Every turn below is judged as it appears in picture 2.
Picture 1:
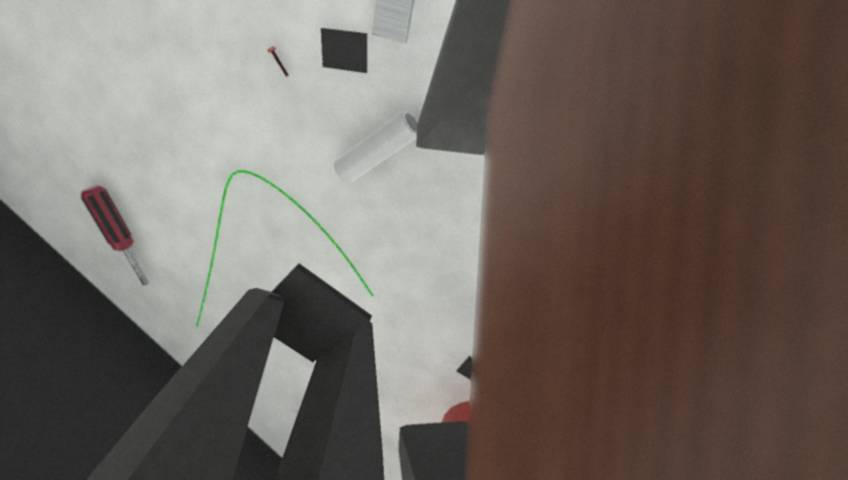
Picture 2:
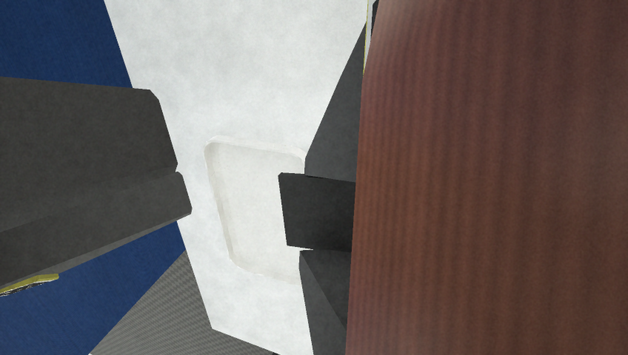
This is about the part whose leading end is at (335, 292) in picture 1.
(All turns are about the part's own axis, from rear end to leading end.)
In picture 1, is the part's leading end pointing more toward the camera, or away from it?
toward
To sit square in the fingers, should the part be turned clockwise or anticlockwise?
clockwise
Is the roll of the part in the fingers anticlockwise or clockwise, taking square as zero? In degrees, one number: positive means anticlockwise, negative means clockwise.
23.8
